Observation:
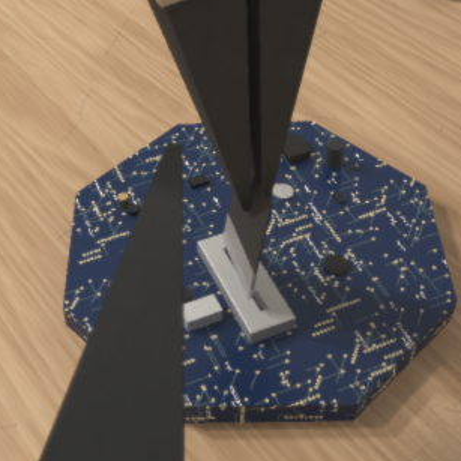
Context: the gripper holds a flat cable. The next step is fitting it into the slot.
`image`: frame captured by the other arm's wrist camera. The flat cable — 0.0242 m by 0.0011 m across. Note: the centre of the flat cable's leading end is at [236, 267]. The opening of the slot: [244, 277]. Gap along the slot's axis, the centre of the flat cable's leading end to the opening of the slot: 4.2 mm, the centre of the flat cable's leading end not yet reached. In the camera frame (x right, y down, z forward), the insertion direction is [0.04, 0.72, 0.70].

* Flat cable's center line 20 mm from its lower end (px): [247, 216]
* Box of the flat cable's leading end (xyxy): [222, 238, 251, 299]
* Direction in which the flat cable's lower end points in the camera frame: [-0.10, 0.76, 0.64]
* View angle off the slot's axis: 40°
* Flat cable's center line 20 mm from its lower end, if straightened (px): [237, 219]
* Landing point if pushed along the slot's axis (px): [236, 277]

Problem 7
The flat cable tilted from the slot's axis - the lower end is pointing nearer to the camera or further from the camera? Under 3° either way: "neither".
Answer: Nearer

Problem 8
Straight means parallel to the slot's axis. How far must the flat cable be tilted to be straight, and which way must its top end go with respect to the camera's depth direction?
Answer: 5 degrees, top end toward the camera

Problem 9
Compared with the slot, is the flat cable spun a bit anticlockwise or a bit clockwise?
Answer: clockwise

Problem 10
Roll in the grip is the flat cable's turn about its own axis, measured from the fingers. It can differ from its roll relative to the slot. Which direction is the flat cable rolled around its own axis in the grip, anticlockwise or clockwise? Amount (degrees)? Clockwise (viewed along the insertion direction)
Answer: 8° clockwise
